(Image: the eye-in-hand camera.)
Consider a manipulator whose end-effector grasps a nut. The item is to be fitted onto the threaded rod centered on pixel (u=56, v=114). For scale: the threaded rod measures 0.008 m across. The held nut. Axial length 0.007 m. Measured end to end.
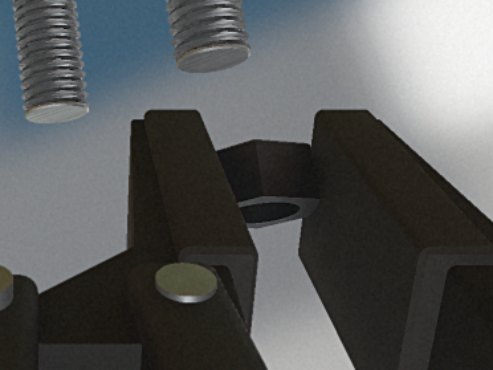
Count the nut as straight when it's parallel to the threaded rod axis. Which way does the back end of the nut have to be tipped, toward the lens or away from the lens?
Away from the lens
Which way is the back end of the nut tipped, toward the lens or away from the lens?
Toward the lens
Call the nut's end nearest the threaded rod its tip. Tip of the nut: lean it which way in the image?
Left
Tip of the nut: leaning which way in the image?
Right
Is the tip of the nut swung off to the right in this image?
Yes.
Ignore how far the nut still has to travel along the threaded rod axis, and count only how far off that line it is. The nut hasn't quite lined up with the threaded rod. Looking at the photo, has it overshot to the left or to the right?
It has overshot to the right.
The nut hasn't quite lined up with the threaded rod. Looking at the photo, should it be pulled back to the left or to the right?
It should be pulled back to the left.
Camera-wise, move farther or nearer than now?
Nearer
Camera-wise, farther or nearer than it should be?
Farther
